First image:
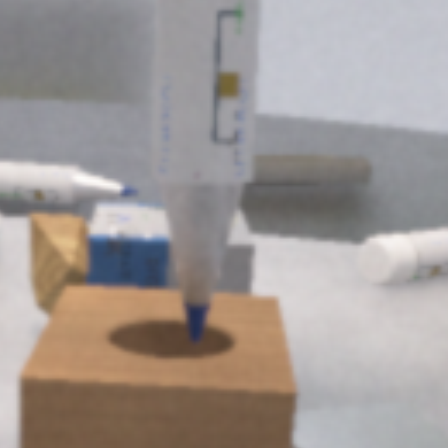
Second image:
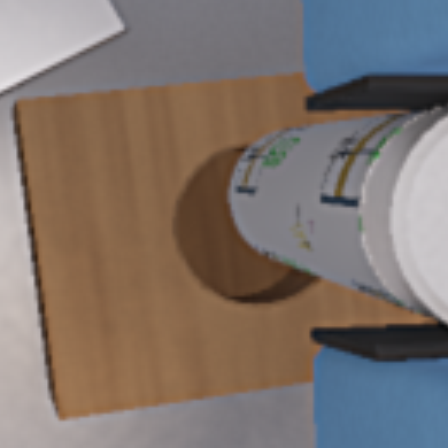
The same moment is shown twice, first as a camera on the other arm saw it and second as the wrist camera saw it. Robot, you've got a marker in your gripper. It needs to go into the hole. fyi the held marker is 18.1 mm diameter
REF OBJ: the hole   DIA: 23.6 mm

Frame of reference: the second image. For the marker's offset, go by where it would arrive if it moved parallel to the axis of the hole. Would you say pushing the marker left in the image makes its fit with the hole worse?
No
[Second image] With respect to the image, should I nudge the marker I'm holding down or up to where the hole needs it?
down
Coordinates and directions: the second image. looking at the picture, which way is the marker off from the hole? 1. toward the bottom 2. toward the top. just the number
2
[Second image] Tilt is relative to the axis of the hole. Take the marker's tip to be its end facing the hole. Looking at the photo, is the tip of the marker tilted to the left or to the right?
To the right.
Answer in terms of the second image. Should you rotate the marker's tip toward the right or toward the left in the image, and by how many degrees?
Toward the left, 2°
